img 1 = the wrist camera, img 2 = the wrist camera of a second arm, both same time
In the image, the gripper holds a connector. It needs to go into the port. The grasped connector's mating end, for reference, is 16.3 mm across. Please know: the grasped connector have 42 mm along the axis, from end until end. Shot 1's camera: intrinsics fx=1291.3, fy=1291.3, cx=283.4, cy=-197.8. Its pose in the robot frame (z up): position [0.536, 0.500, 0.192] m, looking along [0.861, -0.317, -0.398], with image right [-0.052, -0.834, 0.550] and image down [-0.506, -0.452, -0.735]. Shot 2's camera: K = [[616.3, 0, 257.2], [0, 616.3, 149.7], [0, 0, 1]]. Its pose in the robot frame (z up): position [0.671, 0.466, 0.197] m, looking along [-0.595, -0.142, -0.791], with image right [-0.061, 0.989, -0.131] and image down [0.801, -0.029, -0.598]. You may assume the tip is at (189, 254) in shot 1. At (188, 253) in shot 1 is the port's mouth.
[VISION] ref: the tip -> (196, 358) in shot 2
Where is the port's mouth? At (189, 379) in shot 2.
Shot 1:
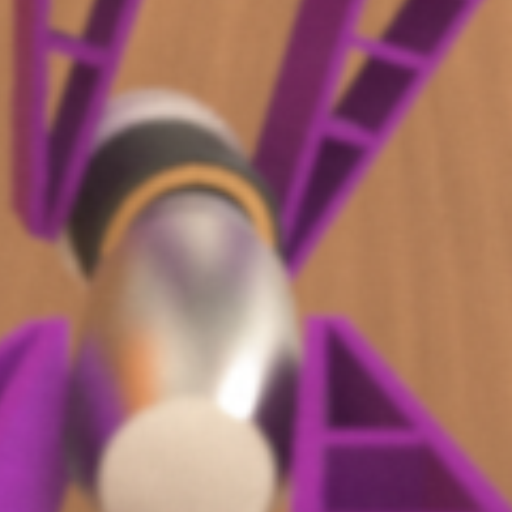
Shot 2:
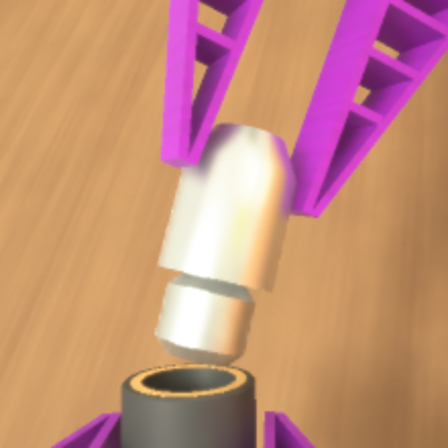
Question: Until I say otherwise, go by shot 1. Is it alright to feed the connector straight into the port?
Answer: Not yet. Swing the connector's tail end 15° to the right and 2° toward the top of the picture, pivoting on its tip. Shift the connector 0.9 mm to the right and 1.6 mm toward the bottom of the picture. Then guide it straight in.

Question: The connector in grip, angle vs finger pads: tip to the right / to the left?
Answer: left
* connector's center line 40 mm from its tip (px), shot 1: (187, 468)
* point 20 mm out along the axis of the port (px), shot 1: (240, 328)
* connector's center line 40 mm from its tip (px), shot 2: (247, 143)
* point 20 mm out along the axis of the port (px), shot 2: (188, 265)
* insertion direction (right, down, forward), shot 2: [0.02, 0.99, -0.10]
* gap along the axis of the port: 3.9 mm
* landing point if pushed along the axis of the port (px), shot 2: (196, 380)
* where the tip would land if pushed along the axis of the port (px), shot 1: (181, 241)
